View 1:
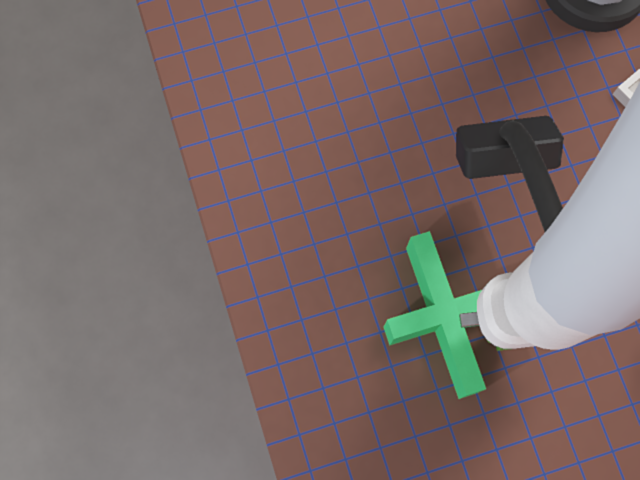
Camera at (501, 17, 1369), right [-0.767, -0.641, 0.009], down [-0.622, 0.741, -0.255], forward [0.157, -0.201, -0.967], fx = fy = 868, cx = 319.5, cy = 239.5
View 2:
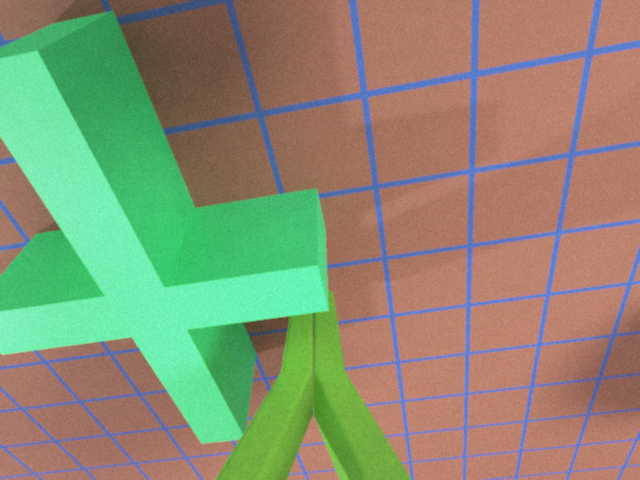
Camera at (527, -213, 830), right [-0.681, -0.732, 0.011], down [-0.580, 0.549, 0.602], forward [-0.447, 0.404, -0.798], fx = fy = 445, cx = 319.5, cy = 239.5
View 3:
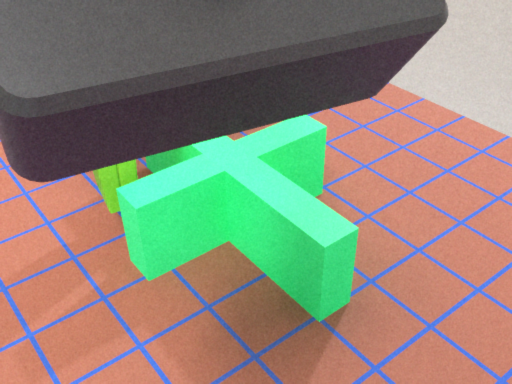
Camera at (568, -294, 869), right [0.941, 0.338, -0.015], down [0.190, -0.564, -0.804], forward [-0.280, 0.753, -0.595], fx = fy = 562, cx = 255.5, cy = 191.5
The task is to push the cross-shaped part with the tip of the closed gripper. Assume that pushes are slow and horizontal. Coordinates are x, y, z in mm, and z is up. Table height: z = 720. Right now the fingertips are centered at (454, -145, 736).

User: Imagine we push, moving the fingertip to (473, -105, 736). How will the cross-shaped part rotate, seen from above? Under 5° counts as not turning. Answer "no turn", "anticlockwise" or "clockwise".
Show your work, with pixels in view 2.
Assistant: The push goes from (313, 315) to (184, 345).
In view 2, it goes mostly left.
The center of mass is at (165, 267).
The push's line passes below the center of mass.
Pushing left, below the center of mass, turns it clockwise.
Answer: clockwise
